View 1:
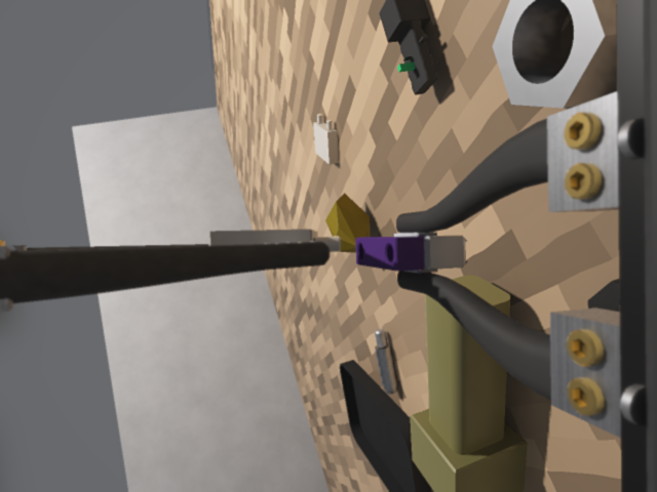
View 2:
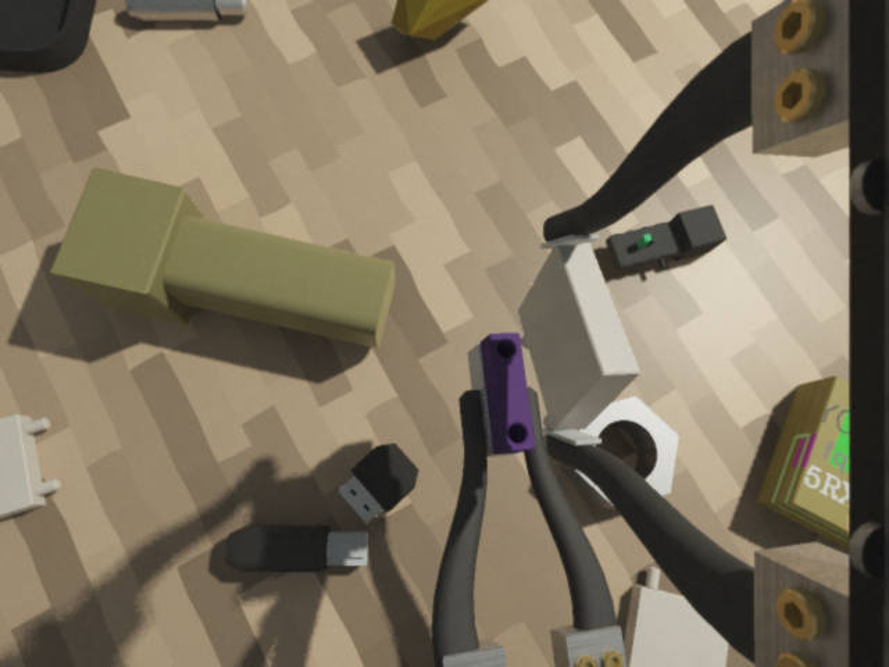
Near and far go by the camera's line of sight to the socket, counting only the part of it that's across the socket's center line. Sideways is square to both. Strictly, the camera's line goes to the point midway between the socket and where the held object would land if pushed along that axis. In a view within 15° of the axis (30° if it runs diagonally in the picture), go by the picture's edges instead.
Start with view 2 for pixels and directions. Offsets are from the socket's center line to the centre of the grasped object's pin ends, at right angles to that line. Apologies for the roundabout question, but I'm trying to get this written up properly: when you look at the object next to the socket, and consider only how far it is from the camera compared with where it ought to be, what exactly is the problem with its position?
It's too far from the camera
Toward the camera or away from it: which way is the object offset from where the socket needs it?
Away
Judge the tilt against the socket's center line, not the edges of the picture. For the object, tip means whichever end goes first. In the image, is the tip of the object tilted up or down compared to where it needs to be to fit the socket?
down
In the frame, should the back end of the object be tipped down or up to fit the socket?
down
